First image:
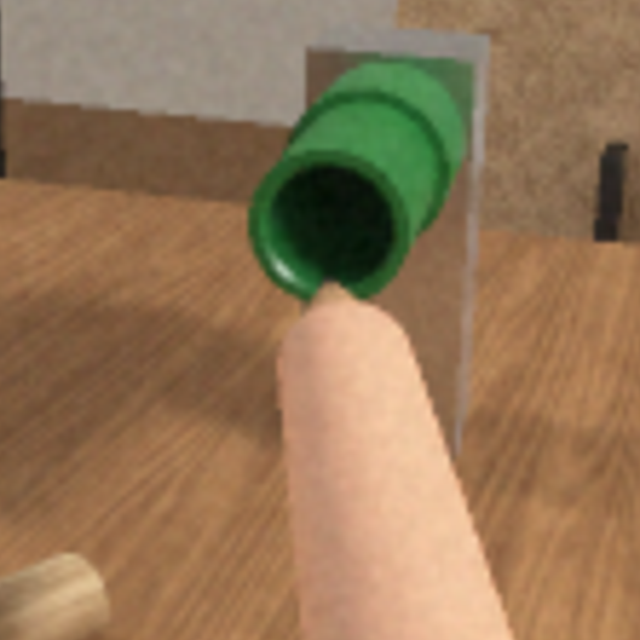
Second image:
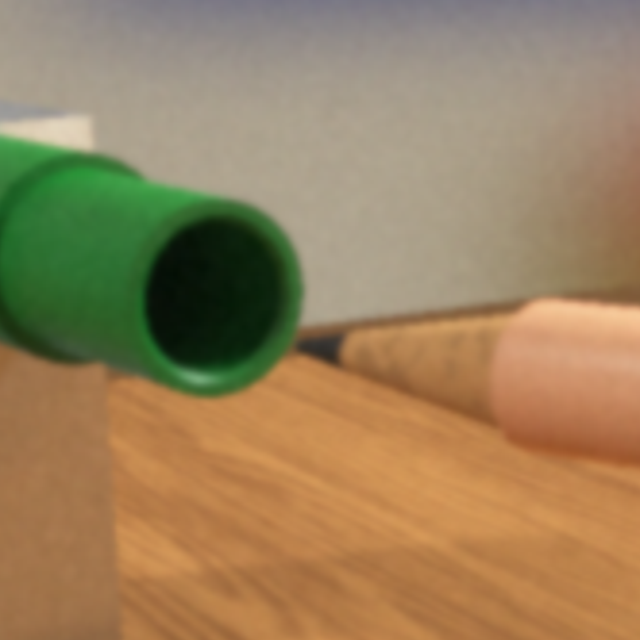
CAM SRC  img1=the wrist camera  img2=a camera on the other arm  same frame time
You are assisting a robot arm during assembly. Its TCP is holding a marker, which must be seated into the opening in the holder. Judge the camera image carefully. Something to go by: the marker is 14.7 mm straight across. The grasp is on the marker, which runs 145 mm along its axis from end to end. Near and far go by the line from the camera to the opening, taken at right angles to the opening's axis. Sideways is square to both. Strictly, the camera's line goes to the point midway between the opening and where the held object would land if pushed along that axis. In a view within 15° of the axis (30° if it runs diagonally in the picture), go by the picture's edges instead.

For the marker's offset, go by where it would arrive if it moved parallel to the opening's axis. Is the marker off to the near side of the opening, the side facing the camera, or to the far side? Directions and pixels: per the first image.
far
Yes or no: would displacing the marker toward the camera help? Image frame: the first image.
Yes
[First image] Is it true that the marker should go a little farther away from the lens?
No
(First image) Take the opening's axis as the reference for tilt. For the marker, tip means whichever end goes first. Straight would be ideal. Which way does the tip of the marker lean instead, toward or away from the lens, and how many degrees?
Away from the lens, 8°
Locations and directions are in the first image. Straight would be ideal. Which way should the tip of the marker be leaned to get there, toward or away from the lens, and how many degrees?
Toward the lens, 8°
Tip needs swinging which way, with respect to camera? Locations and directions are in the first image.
Toward the camera.
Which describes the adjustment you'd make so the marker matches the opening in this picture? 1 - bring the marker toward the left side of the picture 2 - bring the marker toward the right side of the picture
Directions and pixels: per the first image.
1
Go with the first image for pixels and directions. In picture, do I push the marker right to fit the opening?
No
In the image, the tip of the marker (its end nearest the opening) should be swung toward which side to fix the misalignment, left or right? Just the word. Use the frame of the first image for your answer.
right
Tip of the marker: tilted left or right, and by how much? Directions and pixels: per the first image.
Left by 10°
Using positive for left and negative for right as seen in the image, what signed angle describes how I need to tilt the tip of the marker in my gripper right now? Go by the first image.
-10°
